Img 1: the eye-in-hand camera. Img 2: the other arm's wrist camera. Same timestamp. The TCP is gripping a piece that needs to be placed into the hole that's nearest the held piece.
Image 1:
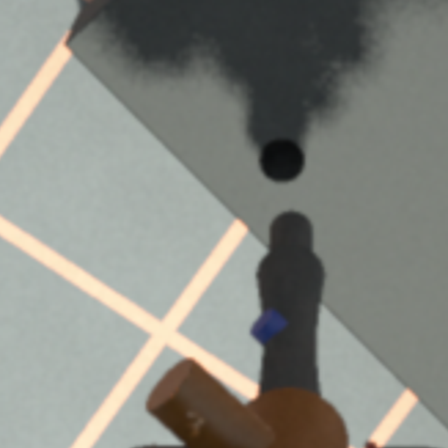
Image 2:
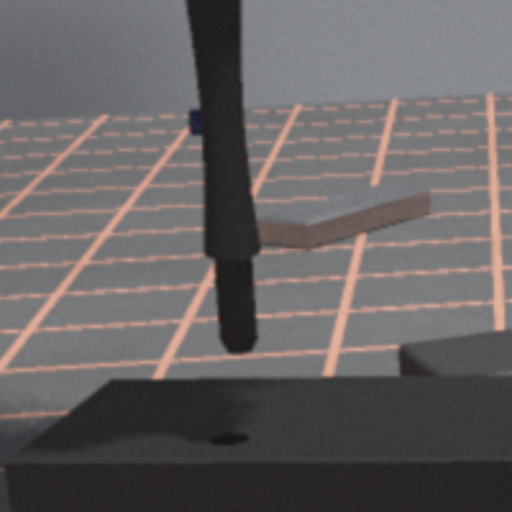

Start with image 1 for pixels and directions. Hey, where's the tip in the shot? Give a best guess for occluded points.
(291, 225)
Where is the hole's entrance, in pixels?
(282, 160)
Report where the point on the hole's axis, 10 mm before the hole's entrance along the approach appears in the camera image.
(283, 185)
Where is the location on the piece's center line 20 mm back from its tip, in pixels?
(290, 307)
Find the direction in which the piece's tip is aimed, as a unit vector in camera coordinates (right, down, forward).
[-0.02, -0.28, 0.96]
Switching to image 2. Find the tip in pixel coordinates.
(239, 350)
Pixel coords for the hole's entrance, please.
(228, 439)
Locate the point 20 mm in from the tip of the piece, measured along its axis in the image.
(228, 193)
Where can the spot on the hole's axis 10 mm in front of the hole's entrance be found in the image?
(220, 363)
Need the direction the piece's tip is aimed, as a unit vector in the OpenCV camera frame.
[-0.01, 0.91, 0.42]
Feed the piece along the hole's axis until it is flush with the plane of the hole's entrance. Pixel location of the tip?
(250, 444)
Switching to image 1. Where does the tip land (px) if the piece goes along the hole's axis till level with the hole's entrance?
(289, 193)
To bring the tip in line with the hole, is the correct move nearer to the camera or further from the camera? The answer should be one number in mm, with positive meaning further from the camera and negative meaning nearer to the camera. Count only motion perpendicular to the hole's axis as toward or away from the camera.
-3.9
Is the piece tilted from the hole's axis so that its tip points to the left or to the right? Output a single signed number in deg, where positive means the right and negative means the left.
1.4
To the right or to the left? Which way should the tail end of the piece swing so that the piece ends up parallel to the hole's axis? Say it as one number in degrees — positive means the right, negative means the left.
1.4
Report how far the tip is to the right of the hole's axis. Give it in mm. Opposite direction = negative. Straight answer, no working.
0.7
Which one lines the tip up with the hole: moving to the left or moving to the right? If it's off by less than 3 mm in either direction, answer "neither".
neither
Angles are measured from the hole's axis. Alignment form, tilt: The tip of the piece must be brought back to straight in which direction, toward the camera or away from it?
The tip must be brought back 6.2° away from the camera.
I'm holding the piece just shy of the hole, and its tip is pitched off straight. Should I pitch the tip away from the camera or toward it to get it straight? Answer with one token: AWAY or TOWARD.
AWAY
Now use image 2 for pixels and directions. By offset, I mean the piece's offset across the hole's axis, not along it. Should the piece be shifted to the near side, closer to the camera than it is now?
No
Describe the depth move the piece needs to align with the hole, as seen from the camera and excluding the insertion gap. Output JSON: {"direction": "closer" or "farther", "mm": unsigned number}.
{"direction": "farther", "mm": 3.0}
